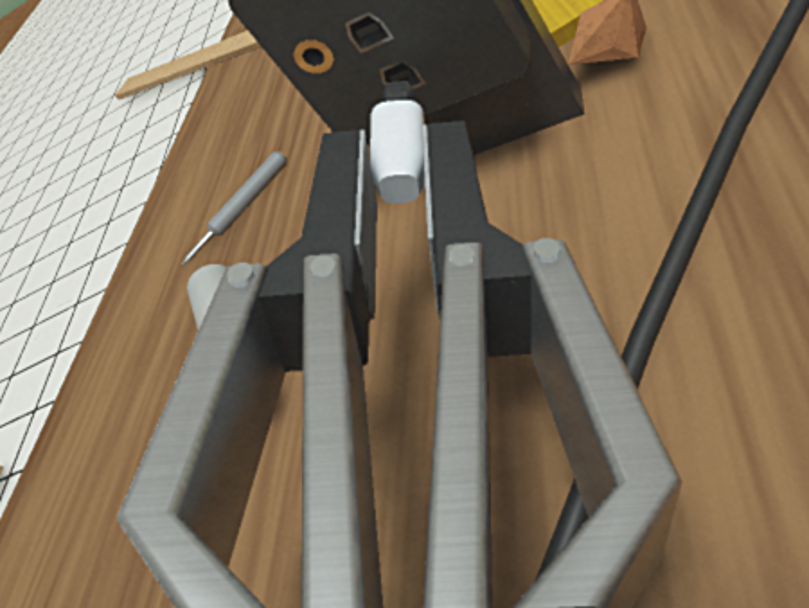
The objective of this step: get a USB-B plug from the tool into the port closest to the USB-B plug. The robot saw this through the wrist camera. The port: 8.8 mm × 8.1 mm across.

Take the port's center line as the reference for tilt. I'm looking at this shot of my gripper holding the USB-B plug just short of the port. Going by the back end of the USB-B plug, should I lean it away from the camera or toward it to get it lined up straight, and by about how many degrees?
Away from the camera, 2.8°
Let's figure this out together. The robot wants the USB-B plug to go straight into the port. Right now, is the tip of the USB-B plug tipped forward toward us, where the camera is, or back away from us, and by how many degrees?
Back away from us, 2.8 degrees.
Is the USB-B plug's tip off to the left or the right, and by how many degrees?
The left, 5.9°
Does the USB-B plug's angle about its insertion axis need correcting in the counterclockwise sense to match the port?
Yes.
